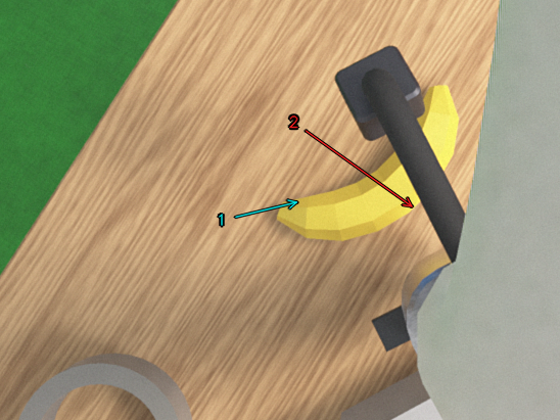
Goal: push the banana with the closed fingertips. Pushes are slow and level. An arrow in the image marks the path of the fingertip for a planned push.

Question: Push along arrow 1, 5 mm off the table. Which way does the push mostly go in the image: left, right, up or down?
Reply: right

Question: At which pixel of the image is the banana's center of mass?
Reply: (385, 181)

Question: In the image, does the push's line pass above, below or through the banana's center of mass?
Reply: Through it

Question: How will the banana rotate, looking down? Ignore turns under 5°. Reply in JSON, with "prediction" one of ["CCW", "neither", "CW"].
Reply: {"prediction": "neither"}
